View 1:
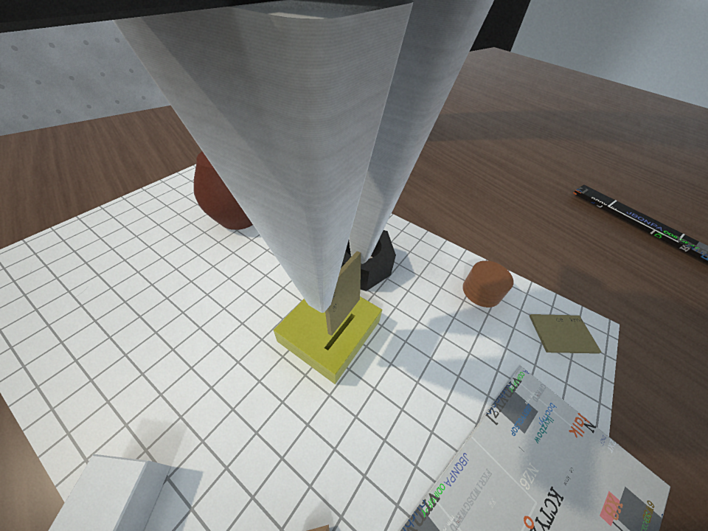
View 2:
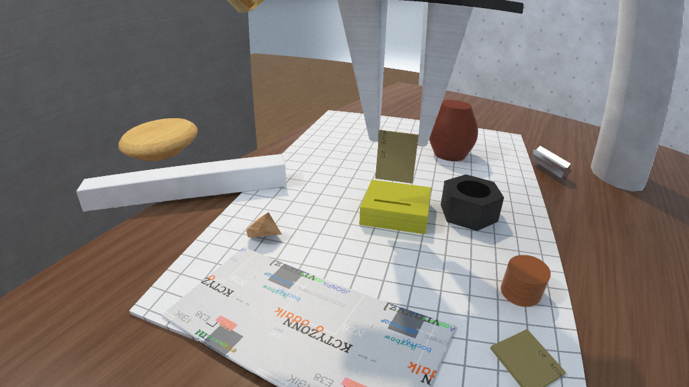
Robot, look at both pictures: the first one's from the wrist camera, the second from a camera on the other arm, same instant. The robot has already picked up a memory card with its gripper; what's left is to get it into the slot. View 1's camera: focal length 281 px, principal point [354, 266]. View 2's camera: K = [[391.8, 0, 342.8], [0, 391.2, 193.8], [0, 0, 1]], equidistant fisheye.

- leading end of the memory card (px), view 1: [344, 315]
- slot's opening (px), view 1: [340, 330]
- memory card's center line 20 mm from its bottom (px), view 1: [343, 288]
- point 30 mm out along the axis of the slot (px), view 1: [342, 298]
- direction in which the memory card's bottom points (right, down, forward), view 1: [0.00, 0.69, 0.72]
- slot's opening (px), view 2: [392, 202]
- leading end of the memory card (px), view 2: [393, 180]
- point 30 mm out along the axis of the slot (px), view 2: [395, 161]
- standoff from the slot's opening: 17.3 mm
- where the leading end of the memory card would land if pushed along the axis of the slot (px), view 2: [392, 203]
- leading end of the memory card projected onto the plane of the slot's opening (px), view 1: [343, 333]

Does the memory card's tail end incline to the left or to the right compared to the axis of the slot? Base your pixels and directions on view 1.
left

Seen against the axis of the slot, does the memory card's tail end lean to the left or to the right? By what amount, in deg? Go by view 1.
4° left

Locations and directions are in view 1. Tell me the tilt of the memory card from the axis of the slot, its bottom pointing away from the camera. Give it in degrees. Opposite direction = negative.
-3

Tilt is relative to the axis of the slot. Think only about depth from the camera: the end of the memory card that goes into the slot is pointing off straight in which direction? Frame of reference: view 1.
Toward the camera

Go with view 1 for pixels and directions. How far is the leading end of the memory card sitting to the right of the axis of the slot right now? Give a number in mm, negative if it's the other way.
1.7

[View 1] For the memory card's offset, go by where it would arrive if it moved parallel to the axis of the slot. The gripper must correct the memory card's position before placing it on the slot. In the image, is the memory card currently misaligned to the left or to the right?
To the right
